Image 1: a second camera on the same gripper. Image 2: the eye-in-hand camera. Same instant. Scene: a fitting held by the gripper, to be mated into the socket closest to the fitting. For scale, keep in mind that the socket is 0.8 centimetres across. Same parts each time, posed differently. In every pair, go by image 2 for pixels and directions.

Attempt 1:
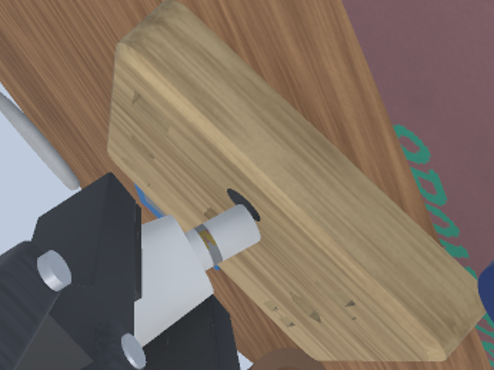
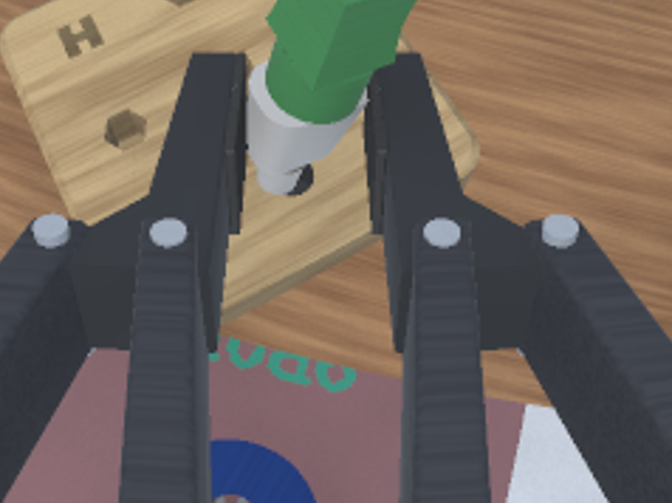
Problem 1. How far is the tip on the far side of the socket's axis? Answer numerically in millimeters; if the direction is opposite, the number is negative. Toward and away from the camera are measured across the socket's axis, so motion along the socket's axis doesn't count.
-1
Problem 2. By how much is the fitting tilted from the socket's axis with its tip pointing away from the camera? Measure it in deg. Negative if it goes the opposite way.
-10
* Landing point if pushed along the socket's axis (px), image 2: (276, 179)

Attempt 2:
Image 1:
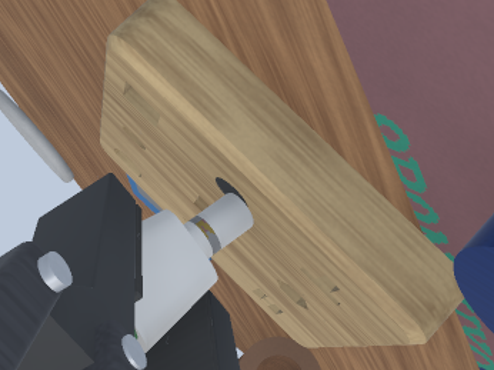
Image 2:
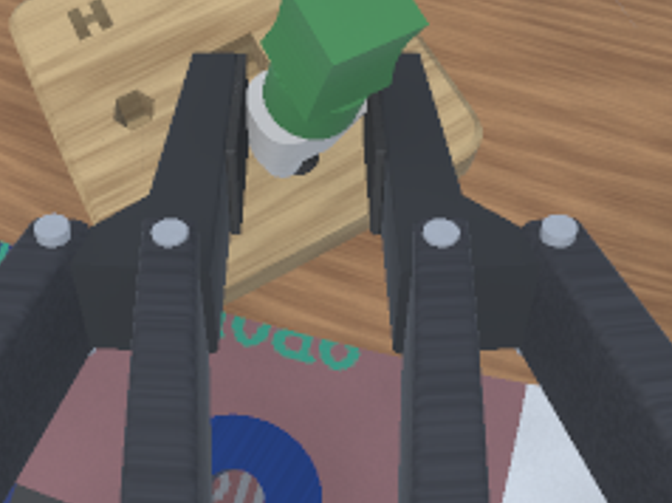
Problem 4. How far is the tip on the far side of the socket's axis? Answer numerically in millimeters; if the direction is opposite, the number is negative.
-1
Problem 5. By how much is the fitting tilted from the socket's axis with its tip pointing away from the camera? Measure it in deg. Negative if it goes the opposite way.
2
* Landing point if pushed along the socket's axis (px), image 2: (281, 160)

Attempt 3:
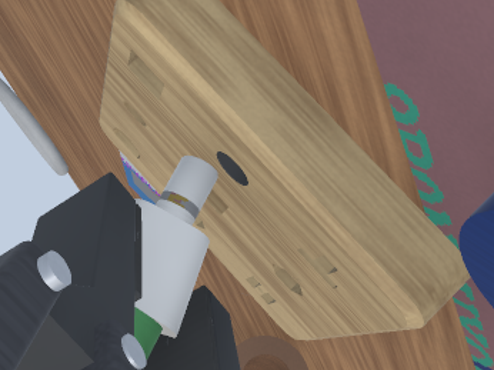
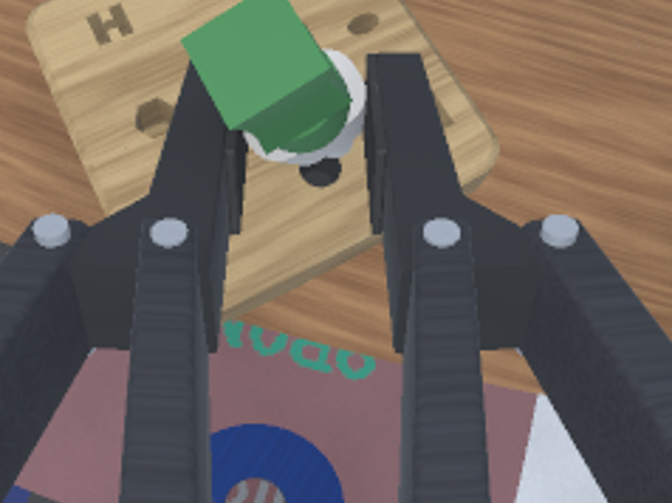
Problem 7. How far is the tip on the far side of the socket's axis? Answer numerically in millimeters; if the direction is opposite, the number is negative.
5
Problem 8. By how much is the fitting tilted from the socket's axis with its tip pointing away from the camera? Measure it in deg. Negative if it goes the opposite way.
15
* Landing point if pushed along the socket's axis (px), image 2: (332, 145)

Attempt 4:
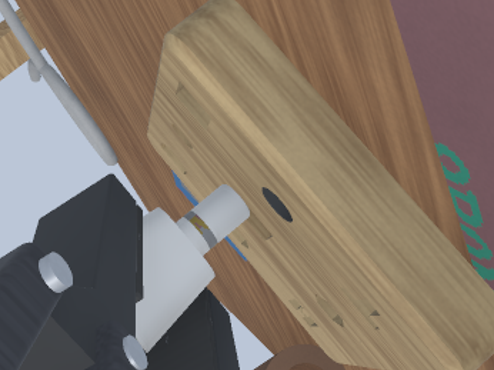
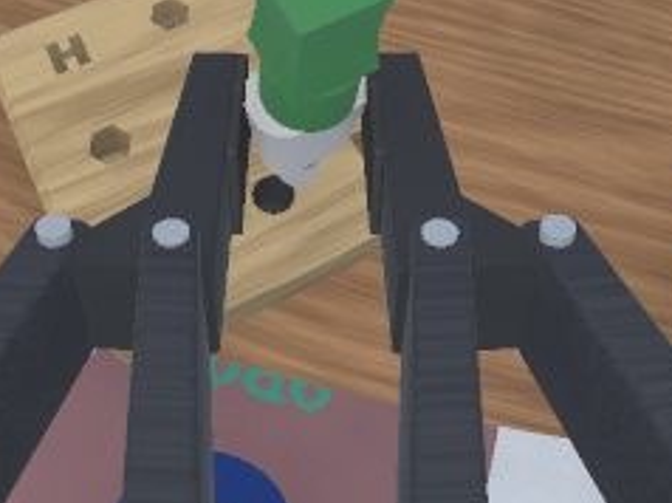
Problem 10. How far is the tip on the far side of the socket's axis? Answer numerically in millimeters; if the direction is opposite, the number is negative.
4
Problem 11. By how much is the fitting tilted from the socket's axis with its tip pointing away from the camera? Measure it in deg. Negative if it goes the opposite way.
1
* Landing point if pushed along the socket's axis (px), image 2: (296, 180)

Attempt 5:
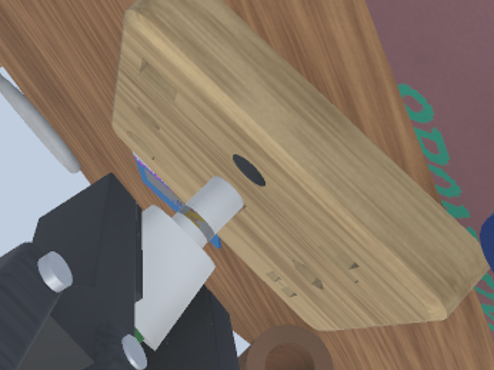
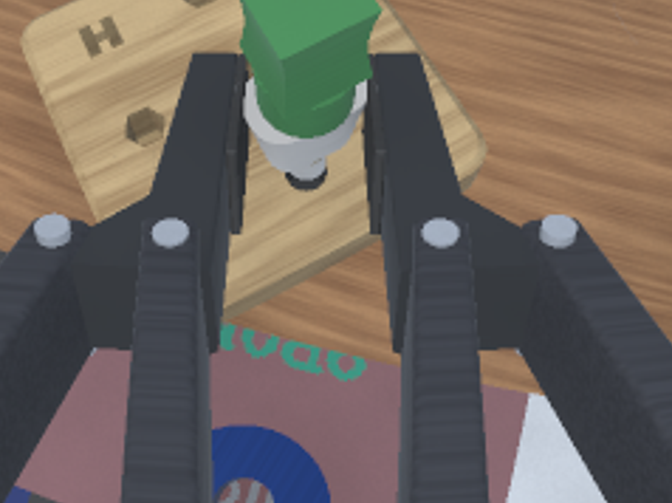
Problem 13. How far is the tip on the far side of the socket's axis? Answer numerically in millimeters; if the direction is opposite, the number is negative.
0
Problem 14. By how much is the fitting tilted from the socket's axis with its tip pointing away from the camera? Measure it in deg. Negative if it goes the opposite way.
0
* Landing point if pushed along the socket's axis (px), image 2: (306, 171)
